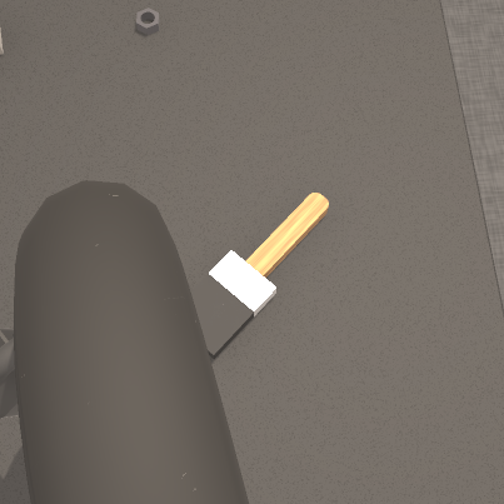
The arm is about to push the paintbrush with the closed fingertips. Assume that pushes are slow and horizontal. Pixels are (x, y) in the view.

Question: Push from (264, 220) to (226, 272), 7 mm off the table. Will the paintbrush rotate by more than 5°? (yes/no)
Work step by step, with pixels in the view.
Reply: In the view, it goes mostly down.
The center of mass is at (247, 278).
The push's line passes left of the center of mass.
Pushing down, left of the center of mass, turns it counterclockwise.
Answer: yes
